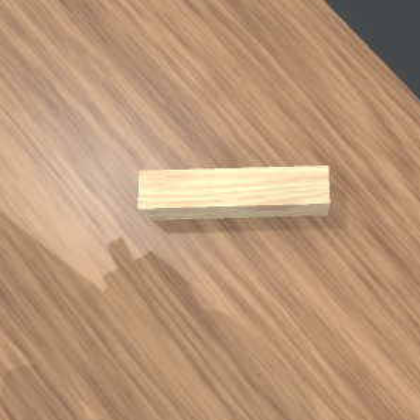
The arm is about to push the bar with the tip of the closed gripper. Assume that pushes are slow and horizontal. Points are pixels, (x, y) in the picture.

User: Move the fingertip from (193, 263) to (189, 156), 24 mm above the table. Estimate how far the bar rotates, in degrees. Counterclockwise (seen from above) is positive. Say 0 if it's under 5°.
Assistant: -41
